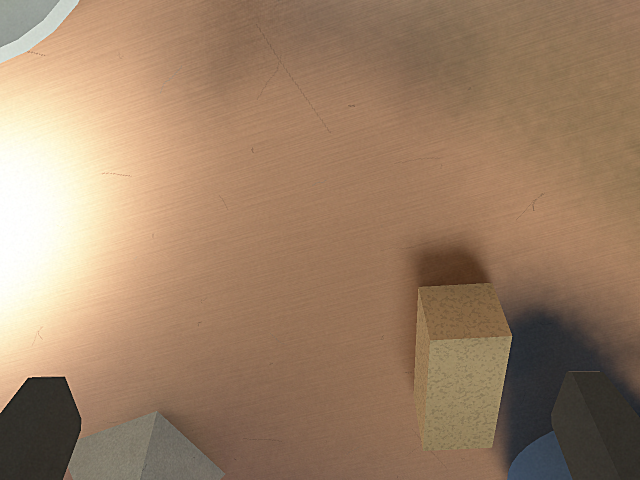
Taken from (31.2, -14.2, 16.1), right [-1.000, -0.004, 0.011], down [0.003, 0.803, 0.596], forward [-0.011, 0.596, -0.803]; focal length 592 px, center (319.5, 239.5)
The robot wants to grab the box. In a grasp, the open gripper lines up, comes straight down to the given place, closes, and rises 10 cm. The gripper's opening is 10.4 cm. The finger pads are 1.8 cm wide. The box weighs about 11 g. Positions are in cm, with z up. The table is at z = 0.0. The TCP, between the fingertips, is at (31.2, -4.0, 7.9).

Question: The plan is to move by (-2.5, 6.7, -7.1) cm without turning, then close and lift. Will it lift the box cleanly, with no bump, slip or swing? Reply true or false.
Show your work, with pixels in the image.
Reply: Open fingertips: (243, 361) and (518, 358)
Their height above the table: 0.8 cm
Way in: clear.
The fingers overlap it by 1.8 cm from their tips.
Width at the pads: 2.5 cm
Once gripped, the pads press on it head-on.
Weight: about 11 g
Center of mass: (456, 369), 0.0 cm horizontally from the middle of where it's gripped
The pads can hold that.
Answer: true
